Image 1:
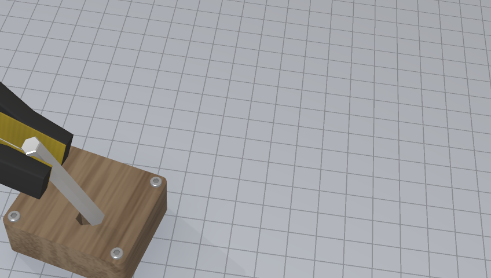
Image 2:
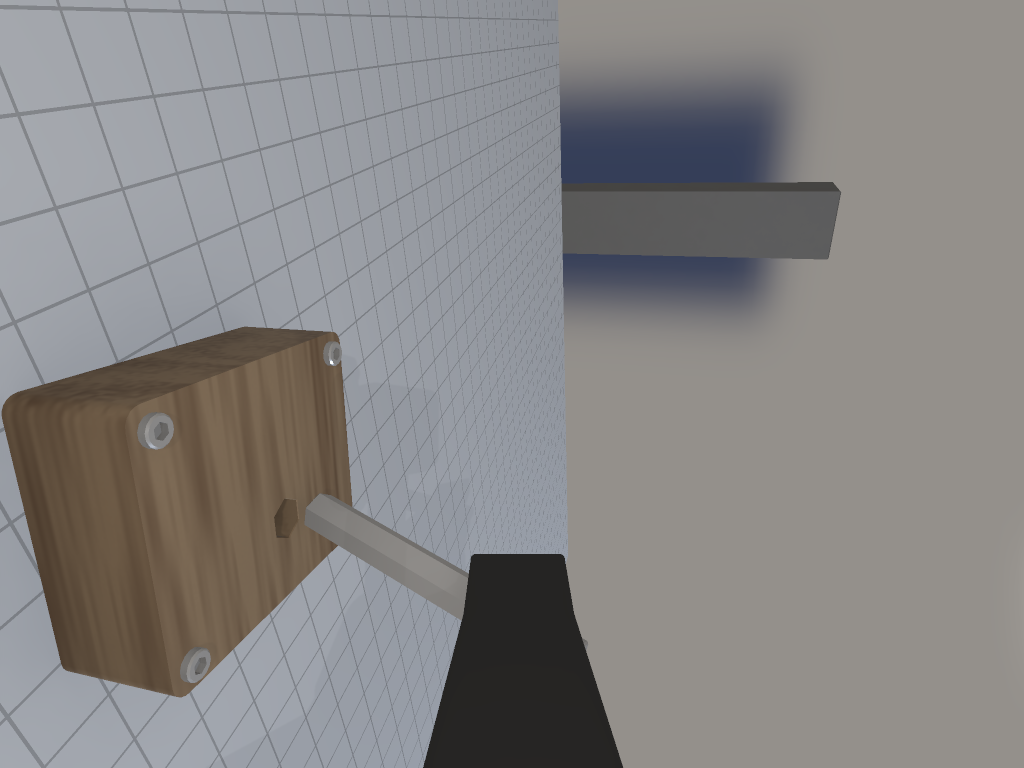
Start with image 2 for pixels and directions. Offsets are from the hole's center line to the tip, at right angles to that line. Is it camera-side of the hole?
No.
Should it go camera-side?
Yes.
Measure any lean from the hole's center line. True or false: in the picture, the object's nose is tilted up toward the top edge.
True
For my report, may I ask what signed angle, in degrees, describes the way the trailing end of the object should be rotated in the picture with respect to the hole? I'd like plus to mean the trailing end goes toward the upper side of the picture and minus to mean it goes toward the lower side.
+18°
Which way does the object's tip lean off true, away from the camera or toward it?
Away
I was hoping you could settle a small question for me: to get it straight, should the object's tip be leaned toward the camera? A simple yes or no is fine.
Yes
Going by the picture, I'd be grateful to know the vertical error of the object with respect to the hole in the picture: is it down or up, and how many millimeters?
Up, 3.2 mm
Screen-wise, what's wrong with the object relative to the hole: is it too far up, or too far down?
It's too far up on the screen.
